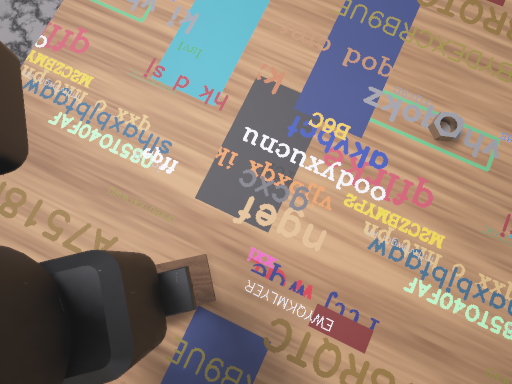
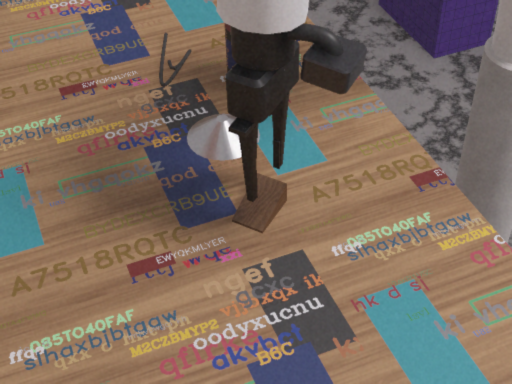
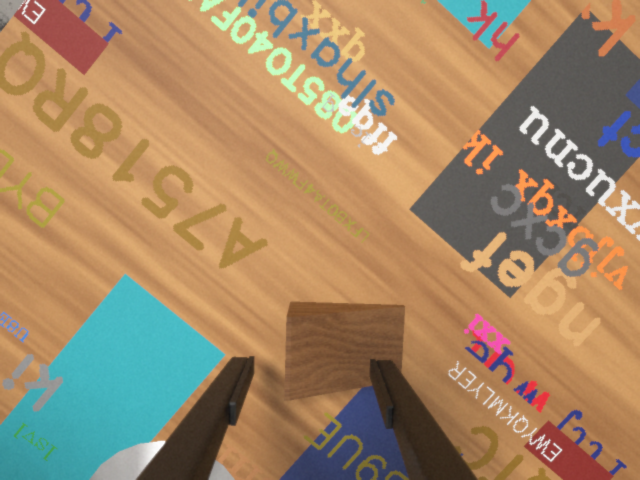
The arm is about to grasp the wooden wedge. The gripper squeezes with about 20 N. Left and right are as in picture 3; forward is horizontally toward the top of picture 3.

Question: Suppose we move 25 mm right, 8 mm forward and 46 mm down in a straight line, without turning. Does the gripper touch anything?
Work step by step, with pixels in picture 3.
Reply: Path of the gripper's tip: (312, 365) to (362, 311)
Height above the table: 26 mm to -20 mm
After 23 mm, a finger hits the wooden wedge at (389, 332).
Answer: Yes
